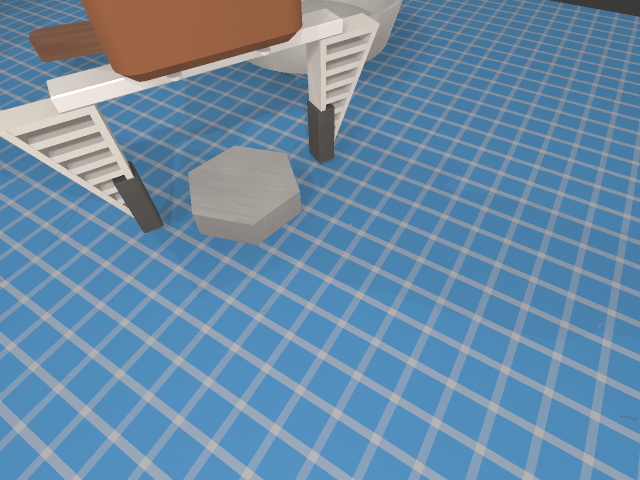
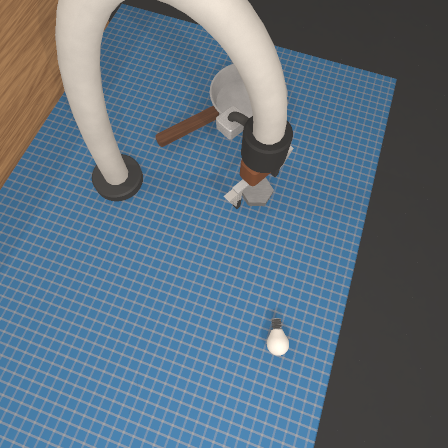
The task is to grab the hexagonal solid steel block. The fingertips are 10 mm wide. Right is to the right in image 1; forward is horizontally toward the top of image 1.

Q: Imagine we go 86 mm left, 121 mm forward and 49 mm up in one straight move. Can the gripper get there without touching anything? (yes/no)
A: yes
